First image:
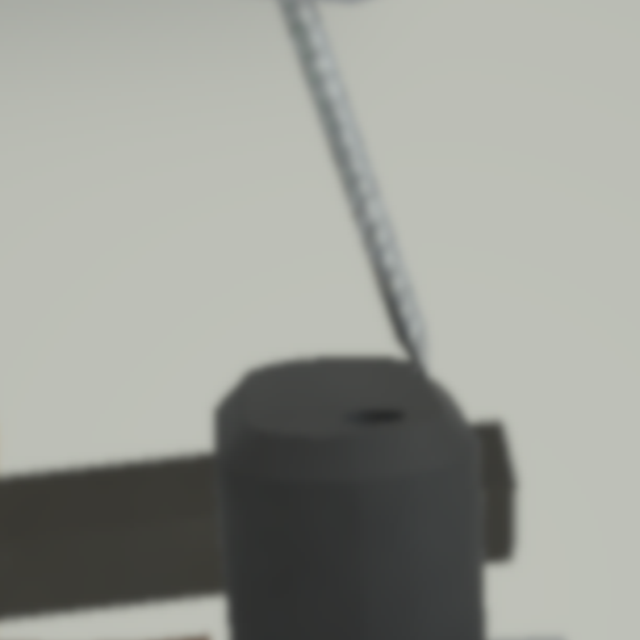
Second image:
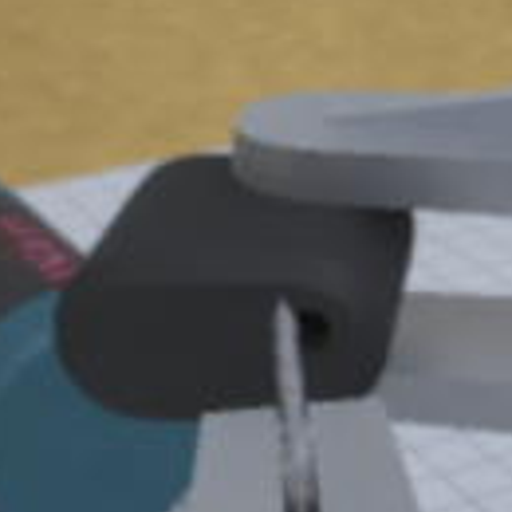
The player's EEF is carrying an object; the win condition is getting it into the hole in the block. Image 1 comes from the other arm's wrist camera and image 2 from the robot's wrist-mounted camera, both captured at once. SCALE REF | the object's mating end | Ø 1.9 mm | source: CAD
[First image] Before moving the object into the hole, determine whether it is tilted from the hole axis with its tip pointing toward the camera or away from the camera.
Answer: Away
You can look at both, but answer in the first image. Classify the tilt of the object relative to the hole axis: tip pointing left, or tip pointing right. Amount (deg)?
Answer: Right, 15°
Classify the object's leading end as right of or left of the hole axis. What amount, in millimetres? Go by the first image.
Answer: Right, 3.1 mm
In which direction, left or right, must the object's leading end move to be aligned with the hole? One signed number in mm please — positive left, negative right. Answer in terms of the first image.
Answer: 3.1
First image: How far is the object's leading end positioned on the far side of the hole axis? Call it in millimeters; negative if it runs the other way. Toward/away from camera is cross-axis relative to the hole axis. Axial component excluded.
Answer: 1.9
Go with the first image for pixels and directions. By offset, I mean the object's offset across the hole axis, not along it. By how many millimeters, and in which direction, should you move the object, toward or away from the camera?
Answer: 1.9 mm toward the camera
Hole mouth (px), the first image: (373, 416)
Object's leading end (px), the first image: (426, 378)
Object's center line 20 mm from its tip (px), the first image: (306, 30)
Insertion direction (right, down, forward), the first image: [0.05, 0.95, 0.30]
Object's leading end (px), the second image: (282, 300)
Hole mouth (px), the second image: (308, 331)
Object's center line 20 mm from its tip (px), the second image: (299, 479)
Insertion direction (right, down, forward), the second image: [0.11, -0.40, 0.91]
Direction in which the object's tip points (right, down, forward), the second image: [-0.09, -0.64, 0.77]
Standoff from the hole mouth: 1.6 mm
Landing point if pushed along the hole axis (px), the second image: (285, 293)
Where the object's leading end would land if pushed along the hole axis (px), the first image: (428, 406)
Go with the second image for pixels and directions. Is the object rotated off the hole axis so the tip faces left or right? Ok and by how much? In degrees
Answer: Left, 16°
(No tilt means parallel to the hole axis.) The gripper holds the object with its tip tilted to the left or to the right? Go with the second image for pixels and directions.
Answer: The tip is tilted to the left.
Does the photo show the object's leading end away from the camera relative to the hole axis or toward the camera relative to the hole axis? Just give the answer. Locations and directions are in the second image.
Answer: Toward
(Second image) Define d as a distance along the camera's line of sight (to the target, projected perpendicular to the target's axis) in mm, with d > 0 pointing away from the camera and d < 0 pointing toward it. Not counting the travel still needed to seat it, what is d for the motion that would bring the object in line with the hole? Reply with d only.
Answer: 2.3
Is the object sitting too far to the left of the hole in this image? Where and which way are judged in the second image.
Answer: Yes
